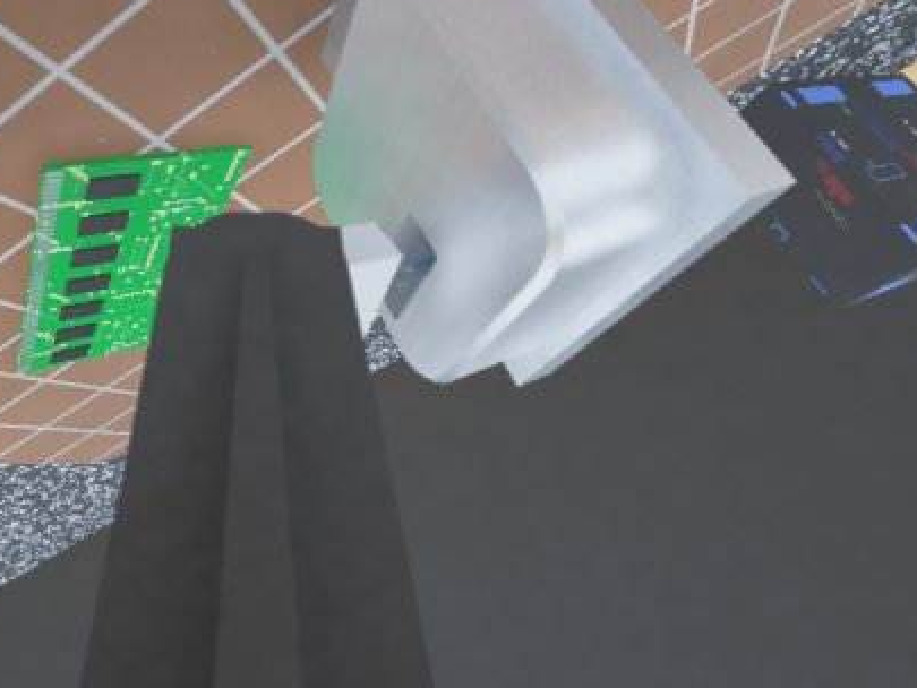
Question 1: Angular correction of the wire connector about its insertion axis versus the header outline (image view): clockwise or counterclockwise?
clockwise
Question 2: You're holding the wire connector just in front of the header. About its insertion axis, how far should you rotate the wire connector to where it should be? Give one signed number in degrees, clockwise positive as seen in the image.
+14°
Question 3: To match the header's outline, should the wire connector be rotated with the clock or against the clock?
with
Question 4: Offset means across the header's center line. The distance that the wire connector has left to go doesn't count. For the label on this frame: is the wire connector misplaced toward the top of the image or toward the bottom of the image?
Bottom
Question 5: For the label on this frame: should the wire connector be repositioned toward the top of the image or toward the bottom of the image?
Top
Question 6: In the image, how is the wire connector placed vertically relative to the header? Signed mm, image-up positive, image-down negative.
-0.7 mm
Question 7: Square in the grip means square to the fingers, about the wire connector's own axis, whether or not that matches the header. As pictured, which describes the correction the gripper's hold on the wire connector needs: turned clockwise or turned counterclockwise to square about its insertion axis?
It needs to be turned counterclockwise.
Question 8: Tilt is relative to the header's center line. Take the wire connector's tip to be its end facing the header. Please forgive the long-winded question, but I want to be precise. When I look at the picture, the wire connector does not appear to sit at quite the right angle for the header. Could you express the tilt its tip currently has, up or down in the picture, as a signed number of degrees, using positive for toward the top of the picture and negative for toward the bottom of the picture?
-5°
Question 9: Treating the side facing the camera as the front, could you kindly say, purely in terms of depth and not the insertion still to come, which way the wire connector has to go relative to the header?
Toward the front
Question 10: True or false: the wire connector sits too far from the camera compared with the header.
True
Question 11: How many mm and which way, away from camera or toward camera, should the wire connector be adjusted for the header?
2.1 mm toward the camera.
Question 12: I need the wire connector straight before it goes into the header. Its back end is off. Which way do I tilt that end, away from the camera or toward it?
Away from the camera.
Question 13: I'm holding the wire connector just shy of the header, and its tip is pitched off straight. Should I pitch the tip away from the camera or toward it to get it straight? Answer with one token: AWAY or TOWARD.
TOWARD
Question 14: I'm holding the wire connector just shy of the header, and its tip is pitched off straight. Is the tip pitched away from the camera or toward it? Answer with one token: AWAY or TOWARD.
AWAY
